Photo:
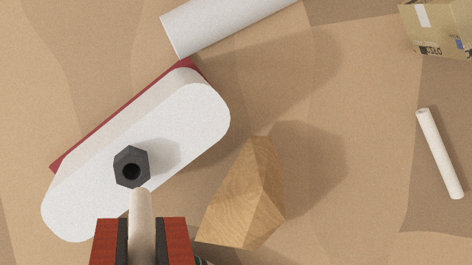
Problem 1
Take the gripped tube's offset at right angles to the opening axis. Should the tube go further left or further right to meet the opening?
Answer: left
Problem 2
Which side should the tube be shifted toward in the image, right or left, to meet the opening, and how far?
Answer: Left, 3 mm
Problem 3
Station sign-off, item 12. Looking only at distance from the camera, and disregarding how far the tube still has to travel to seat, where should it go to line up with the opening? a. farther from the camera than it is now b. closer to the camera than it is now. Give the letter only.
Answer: a
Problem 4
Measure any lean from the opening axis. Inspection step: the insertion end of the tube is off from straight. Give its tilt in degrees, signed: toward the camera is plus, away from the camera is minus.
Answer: 4°
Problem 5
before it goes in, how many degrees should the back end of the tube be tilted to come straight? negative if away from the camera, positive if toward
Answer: +4°
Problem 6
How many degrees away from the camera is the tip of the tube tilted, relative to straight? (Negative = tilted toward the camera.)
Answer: -4°
